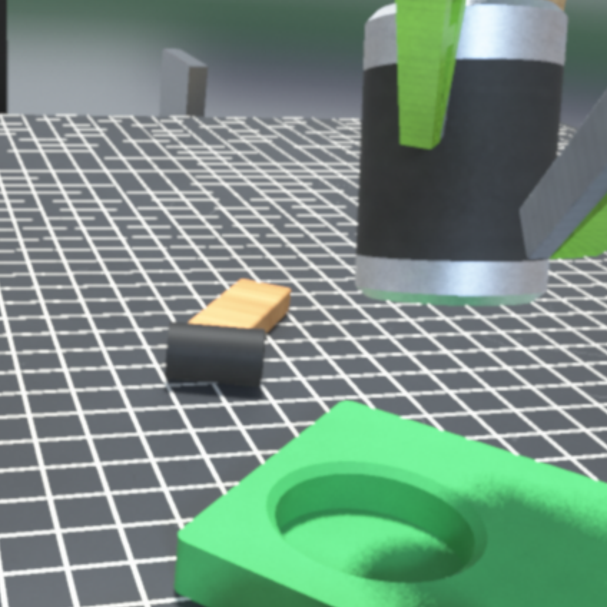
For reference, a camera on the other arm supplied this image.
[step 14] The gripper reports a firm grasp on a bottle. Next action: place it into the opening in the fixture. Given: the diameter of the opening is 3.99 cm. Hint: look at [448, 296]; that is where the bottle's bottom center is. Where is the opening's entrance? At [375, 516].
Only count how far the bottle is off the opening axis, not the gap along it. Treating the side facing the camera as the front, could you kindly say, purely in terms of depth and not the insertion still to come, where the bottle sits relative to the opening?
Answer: Behind it
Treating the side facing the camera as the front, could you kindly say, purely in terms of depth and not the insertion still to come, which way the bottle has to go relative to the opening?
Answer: Toward the front
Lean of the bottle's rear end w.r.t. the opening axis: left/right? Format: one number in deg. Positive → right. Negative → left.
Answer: -7.0
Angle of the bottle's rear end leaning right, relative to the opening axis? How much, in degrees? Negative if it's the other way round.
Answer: -7.0
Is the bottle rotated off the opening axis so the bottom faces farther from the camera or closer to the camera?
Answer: closer
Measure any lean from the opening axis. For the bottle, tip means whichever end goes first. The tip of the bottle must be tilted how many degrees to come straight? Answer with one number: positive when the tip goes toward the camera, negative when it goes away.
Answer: -13.5°
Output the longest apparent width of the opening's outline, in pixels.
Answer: 204 px
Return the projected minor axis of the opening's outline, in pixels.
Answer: 104 px
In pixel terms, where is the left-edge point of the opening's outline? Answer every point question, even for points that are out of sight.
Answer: [277, 496]
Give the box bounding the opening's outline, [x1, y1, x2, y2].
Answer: [276, 465, 476, 576]
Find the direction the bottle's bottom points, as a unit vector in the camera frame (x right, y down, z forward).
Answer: [-0.01, 0.98, 0.18]
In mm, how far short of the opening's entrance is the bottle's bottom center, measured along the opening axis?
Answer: 44.2 mm
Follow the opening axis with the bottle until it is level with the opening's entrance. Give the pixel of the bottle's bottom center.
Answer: [410, 495]
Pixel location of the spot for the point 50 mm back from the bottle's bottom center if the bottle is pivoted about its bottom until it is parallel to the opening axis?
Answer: [500, 19]
